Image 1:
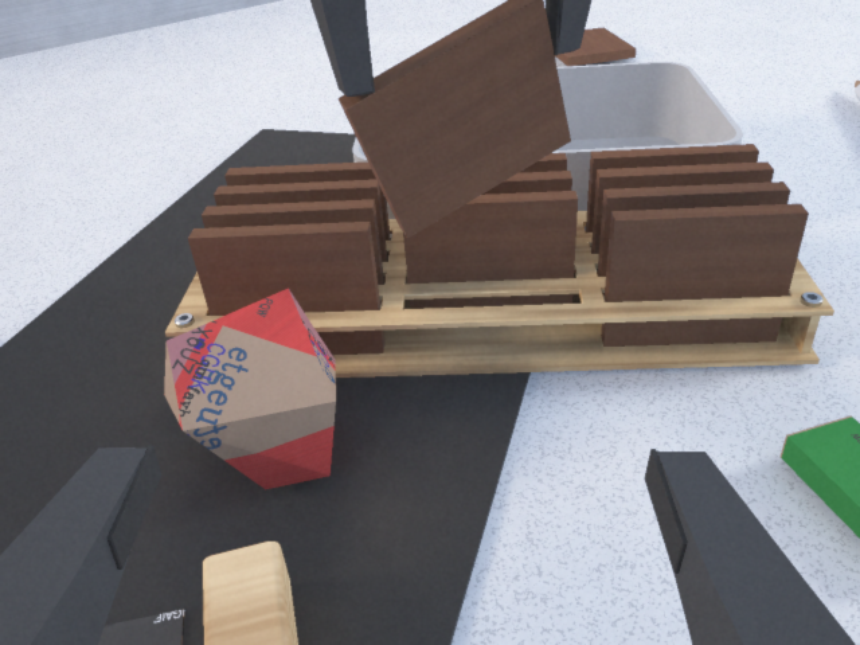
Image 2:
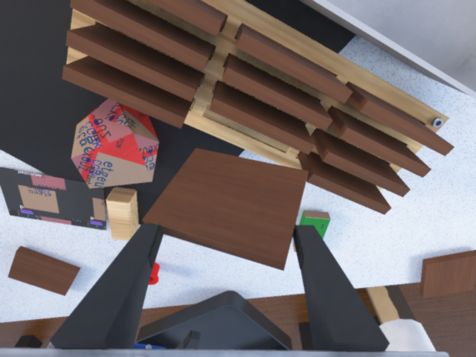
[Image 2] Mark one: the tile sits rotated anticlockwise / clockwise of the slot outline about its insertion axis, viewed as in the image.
anticlockwise

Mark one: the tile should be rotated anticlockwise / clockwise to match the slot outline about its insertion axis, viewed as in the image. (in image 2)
clockwise

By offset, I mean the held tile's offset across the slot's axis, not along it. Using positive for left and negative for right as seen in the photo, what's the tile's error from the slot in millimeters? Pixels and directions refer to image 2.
+0.9 mm

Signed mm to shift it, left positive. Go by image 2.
-0.9 mm

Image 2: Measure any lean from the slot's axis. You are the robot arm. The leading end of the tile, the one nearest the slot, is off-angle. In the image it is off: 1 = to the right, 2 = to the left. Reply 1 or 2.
1

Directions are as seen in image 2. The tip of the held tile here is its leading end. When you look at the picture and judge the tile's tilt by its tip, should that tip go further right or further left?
The tip should go further left.

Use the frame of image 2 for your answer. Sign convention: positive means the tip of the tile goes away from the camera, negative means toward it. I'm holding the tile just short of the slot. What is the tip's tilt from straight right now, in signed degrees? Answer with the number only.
-9.0

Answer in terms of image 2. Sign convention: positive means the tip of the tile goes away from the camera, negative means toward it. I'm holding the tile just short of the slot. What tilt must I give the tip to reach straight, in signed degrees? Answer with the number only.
9.0
